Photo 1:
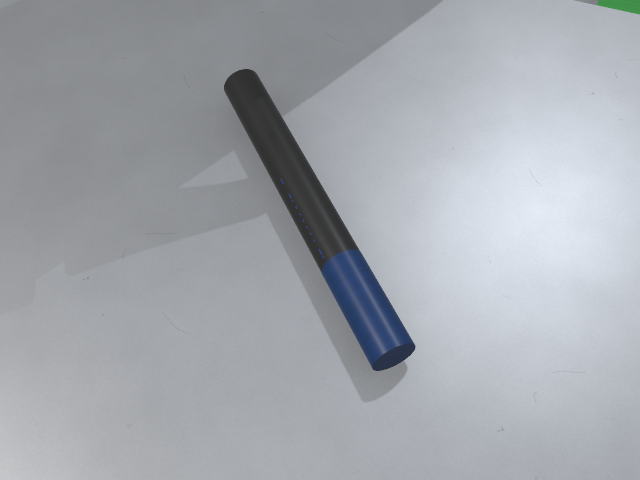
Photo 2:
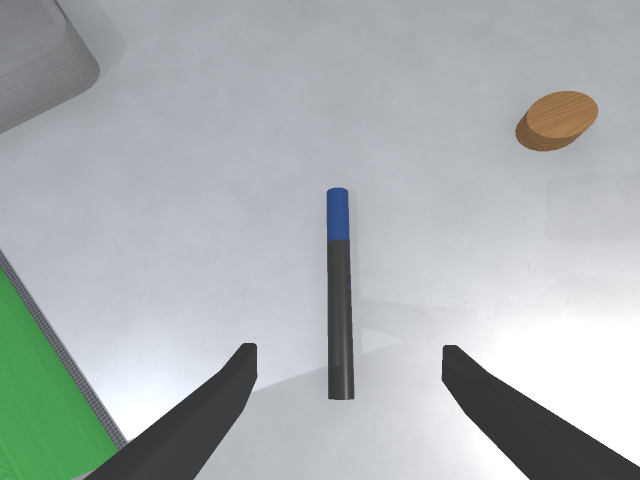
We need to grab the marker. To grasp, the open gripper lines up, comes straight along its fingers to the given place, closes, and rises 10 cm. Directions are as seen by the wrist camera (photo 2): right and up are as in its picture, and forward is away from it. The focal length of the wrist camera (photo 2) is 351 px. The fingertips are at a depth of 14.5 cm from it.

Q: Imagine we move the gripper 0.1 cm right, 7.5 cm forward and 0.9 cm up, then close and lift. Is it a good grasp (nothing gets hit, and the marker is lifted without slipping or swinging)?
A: No.

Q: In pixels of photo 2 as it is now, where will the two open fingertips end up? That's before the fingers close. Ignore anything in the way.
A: [279, 305] and [401, 306]

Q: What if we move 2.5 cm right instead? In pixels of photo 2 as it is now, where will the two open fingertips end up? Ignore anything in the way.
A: [316, 361] and [502, 363]

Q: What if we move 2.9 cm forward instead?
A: [267, 341] and [421, 343]
